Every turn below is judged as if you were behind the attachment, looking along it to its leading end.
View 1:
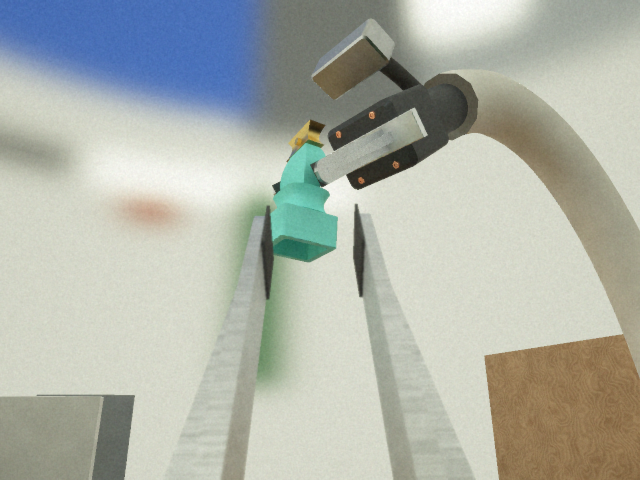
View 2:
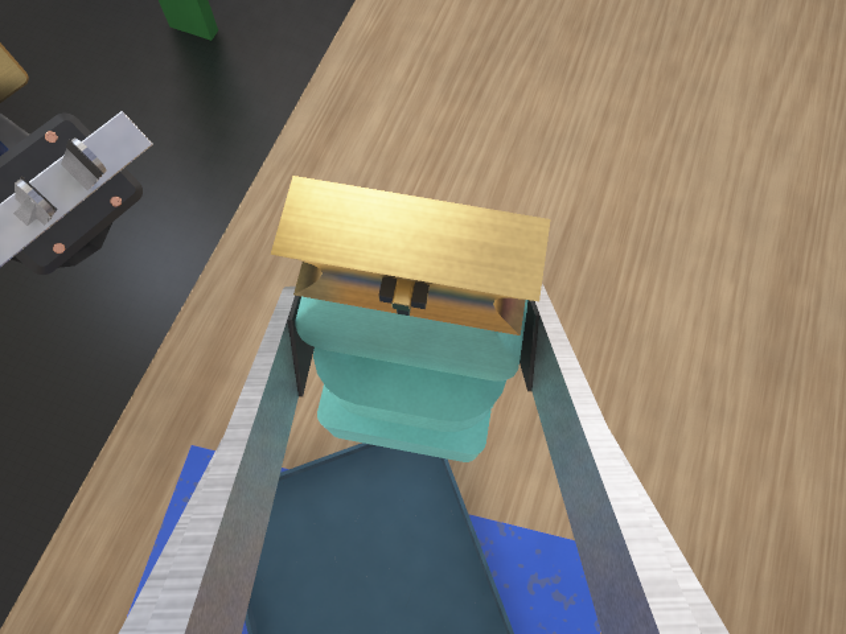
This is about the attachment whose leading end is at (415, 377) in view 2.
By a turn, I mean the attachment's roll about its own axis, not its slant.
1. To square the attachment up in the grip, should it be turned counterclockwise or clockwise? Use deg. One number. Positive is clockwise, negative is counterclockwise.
-12

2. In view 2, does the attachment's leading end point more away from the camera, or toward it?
Away
